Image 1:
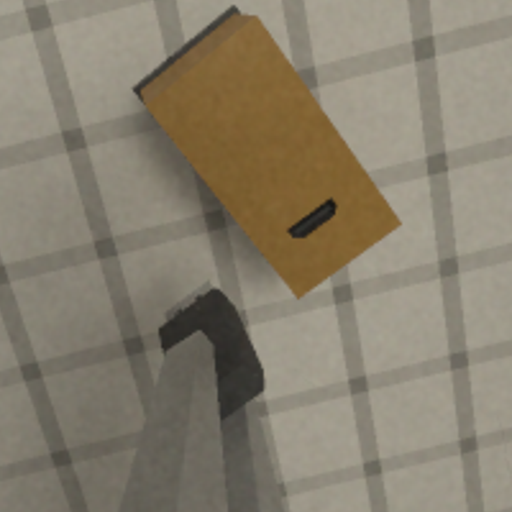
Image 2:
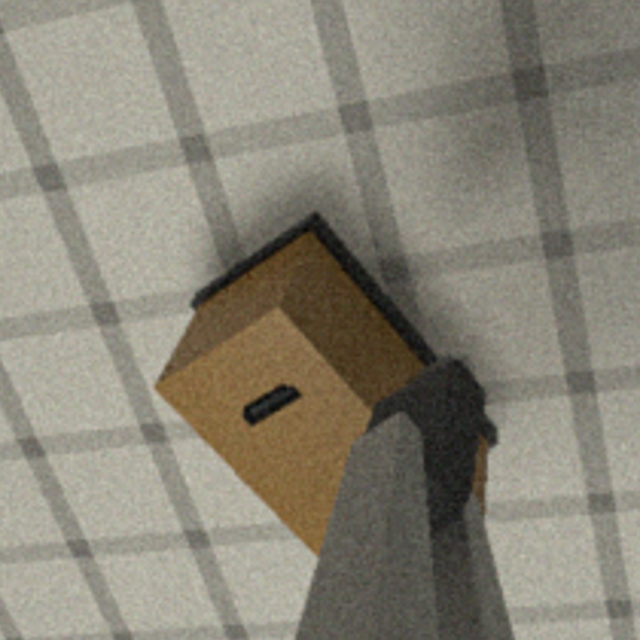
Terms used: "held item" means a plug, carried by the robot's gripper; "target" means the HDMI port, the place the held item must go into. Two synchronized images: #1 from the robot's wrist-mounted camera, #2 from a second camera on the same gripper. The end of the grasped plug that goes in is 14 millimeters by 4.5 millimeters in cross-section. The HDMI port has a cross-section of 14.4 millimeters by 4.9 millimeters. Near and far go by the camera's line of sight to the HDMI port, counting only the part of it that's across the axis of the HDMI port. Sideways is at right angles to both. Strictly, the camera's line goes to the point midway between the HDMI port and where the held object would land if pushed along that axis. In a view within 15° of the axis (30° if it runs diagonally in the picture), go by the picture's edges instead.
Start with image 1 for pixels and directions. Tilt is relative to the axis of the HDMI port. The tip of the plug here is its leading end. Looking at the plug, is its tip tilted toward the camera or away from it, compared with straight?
toward
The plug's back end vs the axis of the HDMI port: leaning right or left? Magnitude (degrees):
0°
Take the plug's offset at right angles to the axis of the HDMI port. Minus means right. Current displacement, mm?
38.1 mm
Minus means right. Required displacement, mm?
-38.1 mm
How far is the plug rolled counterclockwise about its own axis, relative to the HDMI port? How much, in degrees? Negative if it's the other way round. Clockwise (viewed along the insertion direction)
0
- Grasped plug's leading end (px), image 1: (191, 302)
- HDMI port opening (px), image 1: (313, 220)
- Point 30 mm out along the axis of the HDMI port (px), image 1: (349, 258)
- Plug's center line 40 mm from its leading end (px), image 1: (221, 392)
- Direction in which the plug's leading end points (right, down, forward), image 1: [-0.11, -0.40, 0.91]
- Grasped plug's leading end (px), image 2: (436, 374)
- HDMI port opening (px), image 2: (269, 403)
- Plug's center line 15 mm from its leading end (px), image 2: (425, 418)
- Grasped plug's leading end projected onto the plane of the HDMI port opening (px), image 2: (440, 340)
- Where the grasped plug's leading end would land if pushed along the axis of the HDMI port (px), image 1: (186, 285)
